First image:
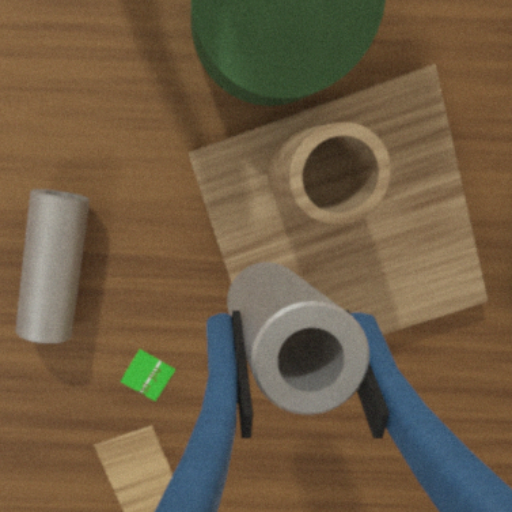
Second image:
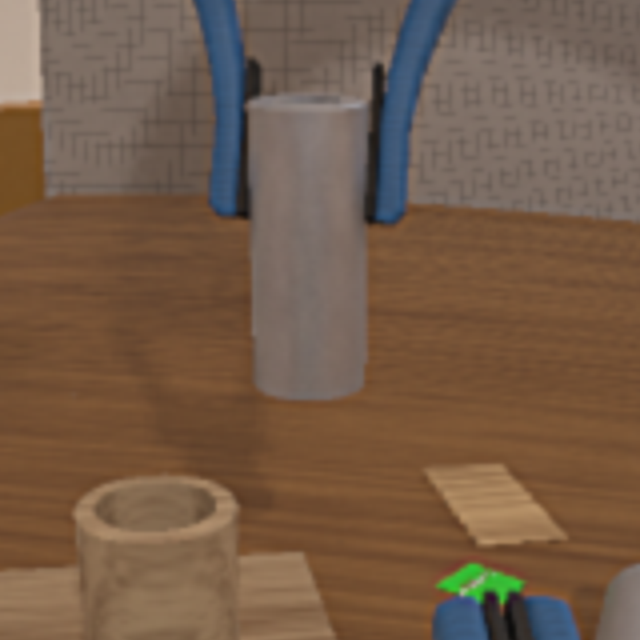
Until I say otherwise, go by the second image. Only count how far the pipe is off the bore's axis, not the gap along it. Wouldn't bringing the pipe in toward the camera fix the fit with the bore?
Yes
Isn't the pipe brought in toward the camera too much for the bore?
No
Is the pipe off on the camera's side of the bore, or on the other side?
the other side
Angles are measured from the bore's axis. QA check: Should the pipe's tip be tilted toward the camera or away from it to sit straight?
The tip should be tilted 3° toward the camera.
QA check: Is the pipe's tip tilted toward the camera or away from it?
The tip is tilted 3° away from the camera.
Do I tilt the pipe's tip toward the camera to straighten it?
Yes.
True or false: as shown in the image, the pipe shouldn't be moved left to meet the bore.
False
